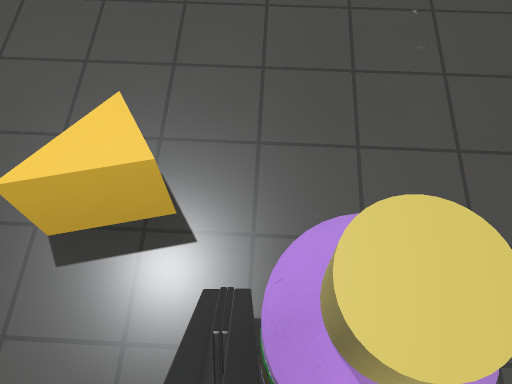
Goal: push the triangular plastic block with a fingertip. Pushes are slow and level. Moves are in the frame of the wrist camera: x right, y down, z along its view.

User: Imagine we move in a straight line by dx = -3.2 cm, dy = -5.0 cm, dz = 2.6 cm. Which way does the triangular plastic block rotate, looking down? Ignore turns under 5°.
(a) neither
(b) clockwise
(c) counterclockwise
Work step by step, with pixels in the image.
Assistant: The push goes from [227, 310] to [152, 166].
In the image, it goes mostly up.
The center of mass is at [109, 174]. Projected to the push's height, it's at [116, 186].
The push's line passes right of the center of mass.
Pushing up, right of the center of mass, turns it counterclockwise.
Answer: c

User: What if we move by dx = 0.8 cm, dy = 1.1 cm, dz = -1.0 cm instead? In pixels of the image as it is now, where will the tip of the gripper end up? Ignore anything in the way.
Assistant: [251, 354]
